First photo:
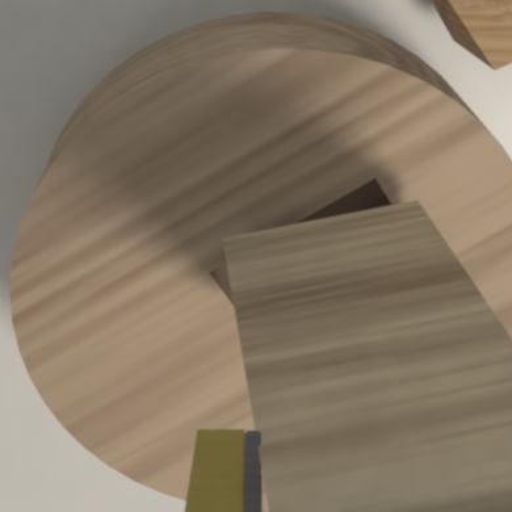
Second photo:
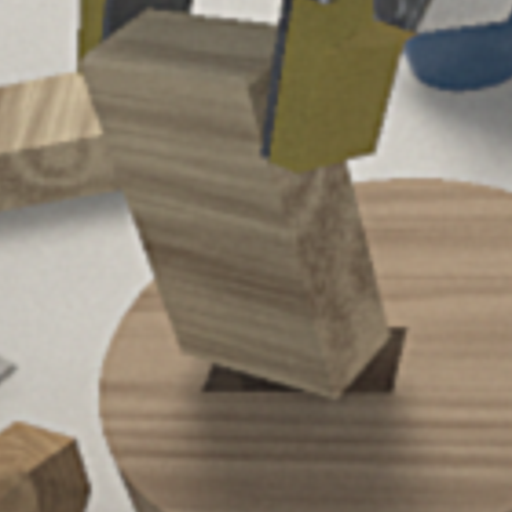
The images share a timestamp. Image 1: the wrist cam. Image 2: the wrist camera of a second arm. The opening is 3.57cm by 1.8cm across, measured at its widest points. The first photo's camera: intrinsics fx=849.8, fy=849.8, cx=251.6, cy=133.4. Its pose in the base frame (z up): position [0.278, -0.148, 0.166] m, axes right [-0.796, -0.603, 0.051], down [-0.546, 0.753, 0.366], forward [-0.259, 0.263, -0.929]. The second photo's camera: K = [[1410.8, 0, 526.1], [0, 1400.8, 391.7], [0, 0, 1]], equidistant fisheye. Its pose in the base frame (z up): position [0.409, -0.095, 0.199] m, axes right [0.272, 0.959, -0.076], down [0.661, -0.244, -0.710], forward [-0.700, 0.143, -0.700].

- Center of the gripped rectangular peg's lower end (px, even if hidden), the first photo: [325, 258]
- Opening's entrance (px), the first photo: [315, 261]
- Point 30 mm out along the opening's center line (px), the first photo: [338, 359]
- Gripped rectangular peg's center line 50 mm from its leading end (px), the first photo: [401, 454]
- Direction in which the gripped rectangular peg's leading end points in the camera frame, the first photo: [-0.11, -0.36, 0.92]
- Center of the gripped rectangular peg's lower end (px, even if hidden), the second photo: [285, 348]
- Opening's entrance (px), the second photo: [305, 358]
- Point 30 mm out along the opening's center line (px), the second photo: [273, 230]
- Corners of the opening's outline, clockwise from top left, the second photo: [225, 325], [408, 326], [392, 394], [201, 391]
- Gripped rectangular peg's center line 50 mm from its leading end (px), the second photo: [214, 115]
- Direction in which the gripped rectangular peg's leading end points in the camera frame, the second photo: [0.13, 0.73, 0.67]
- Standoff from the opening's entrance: 4 mm
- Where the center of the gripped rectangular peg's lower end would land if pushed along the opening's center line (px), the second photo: [289, 365]
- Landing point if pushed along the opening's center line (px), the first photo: [322, 247]
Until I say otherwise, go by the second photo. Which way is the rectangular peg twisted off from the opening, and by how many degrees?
Clockwise, 23°
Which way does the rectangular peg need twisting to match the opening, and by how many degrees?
Counterclockwise, 23°
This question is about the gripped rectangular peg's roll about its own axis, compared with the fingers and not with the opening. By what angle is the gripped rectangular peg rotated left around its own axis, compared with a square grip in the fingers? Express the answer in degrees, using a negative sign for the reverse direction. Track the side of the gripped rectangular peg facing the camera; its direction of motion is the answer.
-9
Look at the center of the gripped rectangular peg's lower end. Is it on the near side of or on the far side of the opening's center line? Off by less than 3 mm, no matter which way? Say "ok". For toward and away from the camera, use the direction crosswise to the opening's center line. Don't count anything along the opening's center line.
ok
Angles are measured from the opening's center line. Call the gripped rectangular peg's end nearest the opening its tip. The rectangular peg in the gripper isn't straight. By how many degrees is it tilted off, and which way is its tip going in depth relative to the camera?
3°, tip toward the camera
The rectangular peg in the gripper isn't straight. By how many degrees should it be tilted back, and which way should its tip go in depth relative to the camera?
3°, tip away from the camera
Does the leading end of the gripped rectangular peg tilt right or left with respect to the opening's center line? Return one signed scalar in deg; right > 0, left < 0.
2
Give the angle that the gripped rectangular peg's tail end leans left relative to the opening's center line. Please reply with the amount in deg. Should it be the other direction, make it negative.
2
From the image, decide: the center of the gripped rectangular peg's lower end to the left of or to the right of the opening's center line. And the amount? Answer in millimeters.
Left, 3 mm
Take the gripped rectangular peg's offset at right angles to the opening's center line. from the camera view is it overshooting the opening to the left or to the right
to the left
